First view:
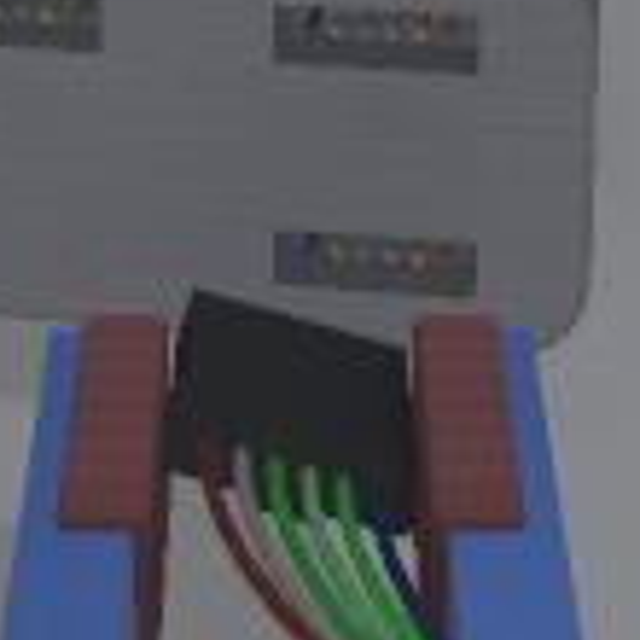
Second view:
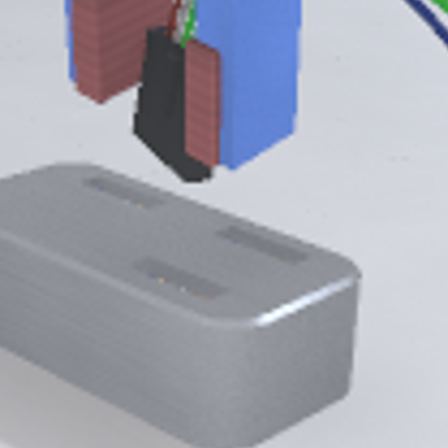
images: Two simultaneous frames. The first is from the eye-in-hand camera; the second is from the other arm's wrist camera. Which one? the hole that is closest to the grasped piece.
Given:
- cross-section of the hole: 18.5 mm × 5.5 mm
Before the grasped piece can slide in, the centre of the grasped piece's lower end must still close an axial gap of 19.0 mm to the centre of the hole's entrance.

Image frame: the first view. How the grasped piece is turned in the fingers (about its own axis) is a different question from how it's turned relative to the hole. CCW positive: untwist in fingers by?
+17°

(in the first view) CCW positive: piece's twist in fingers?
-17°

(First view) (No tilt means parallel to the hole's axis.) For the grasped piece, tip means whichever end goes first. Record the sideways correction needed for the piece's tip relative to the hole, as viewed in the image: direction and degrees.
Right, 9°

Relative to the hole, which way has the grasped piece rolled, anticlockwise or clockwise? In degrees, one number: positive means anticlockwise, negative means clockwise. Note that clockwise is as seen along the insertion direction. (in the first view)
-17

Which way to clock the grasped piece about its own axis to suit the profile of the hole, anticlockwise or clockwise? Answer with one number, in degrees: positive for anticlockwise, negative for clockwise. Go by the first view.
17

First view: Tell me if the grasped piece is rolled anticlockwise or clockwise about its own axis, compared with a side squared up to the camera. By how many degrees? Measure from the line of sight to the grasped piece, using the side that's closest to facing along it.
17 degrees clockwise

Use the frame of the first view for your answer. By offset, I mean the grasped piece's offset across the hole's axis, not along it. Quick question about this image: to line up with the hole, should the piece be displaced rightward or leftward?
It should be displaced rightward.

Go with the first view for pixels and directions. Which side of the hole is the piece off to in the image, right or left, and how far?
Left, 4.7 mm
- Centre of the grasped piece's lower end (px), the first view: (291, 343)
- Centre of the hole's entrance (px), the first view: (373, 264)
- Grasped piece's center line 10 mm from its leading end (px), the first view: (291, 408)
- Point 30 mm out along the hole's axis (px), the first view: (323, 440)
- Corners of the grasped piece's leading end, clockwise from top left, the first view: (193, 285), (406, 346), (387, 400), (176, 340)
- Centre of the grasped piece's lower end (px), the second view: (170, 157)
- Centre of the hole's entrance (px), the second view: (177, 277)
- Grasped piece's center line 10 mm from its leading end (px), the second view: (180, 100)
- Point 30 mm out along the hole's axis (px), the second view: (185, 99)
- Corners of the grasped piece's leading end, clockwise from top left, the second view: (131, 133), (157, 131), (211, 181), (183, 184)
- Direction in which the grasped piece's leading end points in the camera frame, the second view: [-0.16, 0.88, 0.45]
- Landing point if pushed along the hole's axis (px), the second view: (166, 266)
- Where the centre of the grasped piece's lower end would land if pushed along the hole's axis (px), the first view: (326, 242)

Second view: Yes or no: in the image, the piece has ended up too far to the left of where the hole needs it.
Yes

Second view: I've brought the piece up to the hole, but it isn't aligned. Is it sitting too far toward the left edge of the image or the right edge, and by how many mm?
The left edge, 2.0 mm
